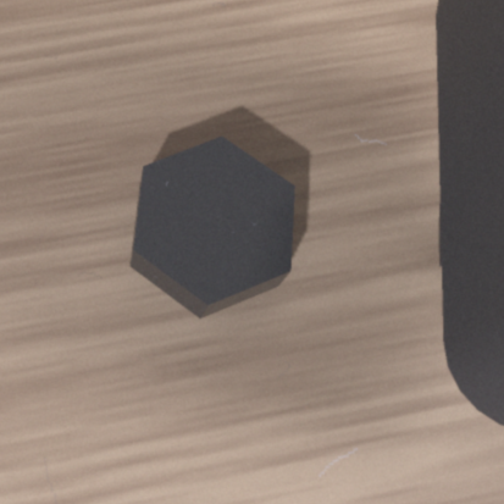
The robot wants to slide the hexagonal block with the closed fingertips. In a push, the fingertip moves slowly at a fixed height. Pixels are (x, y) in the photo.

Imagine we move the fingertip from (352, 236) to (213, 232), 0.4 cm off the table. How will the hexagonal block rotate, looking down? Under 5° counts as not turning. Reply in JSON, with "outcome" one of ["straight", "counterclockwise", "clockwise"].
{"outcome": "straight"}

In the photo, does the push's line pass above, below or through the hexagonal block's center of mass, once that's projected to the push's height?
Through it

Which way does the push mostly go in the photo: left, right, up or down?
left
